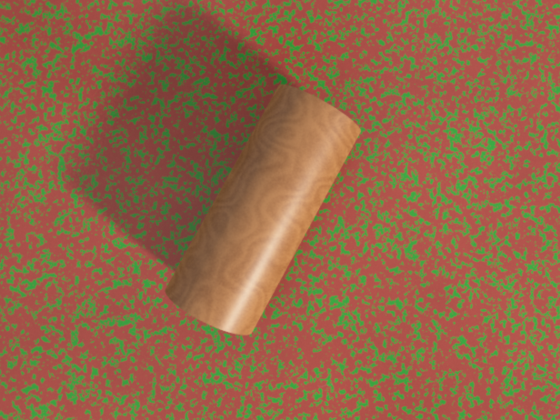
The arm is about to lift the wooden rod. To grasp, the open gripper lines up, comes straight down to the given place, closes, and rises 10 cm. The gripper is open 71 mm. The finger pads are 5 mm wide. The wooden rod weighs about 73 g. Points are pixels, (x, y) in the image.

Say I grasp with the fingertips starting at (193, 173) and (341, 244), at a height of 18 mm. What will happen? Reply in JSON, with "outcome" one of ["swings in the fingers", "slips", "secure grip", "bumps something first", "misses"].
{"outcome": "secure grip"}
